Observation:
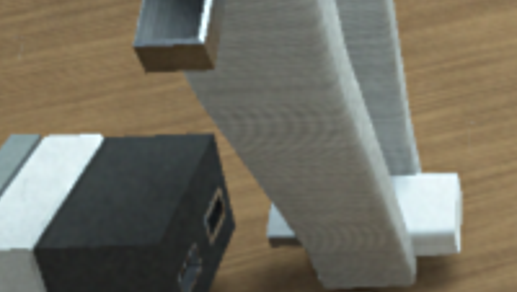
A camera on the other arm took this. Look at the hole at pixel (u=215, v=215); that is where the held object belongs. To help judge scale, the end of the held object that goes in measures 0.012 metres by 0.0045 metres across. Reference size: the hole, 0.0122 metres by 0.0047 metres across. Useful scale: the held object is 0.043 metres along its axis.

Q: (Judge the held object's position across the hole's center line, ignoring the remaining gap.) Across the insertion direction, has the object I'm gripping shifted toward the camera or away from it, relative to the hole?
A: It has shifted away from the camera.
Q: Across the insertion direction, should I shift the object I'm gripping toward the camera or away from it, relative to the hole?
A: I should shift it toward the camera.
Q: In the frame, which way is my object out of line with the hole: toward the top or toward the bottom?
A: bottom
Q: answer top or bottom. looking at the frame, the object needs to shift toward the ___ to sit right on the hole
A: top
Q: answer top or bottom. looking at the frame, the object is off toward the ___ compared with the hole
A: bottom
